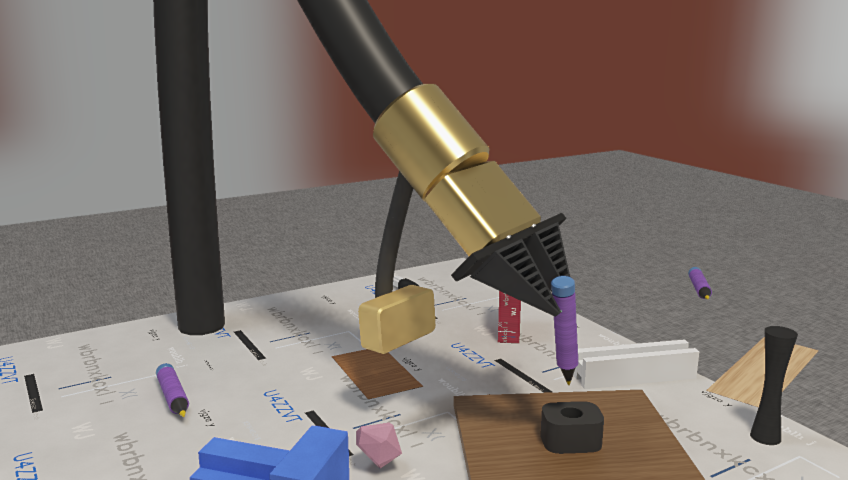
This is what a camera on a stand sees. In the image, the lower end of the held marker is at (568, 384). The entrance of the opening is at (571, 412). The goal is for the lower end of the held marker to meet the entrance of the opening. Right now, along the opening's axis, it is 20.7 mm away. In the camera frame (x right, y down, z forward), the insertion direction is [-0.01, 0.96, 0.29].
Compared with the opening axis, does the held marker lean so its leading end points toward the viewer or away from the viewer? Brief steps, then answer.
If it were straight, the held marker would be seen about 63° from end-on
It's seen about 52° from end-on
Its tail end leans 63 - 52 = 11° toward the viewer, so its leading end points away from the viewer
=> Away
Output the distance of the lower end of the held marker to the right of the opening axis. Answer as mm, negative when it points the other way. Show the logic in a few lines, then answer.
Leading end at (568, 384), opening at (571, 412)
Gap along the axis ≈ 20.7 mm
Pushed straight in, it lands at (567, 410)
Its miss has a component of 4.3 px to the left
Scale that way ≈ 1.42 px/mm
Offset = 4.3 / 1.42 = 3.0 mm
=> -3.0
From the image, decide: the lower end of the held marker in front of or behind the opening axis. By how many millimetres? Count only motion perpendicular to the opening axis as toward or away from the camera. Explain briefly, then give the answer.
Leading end at (568, 384), opening at (571, 412)
Gap along the axis ≈ 20.7 mm
Pushed straight in, it lands at (567, 410)
Its miss has a component of 0.9 px away from the viewer
Scale that way ≈ 0.69 px/mm
Offset = 0.9 / 0.69 = 1.3 mm
=> 1.3 mm behind
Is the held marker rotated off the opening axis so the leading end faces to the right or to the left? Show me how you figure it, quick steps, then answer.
Leading end at (568, 384)
50 mm back along its center line: (565, 325)
If it were straight, that would be at (572, 319)
The difference has a component of 6.9 px to the left
At about 1.48 px/mm, that's 6.9 / 1.48 = 4.7 mm
Its tail end leans asin(4.7 / 50) = 5° that way, so its leading end points to the right
=> Right
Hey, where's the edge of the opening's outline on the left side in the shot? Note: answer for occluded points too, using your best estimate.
(560, 411)
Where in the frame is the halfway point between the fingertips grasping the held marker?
(565, 309)
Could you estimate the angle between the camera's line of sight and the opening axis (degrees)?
61
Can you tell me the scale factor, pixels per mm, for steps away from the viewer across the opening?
0.7
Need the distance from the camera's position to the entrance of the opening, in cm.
57.6 cm
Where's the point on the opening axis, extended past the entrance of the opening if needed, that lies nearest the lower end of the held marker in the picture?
(573, 386)
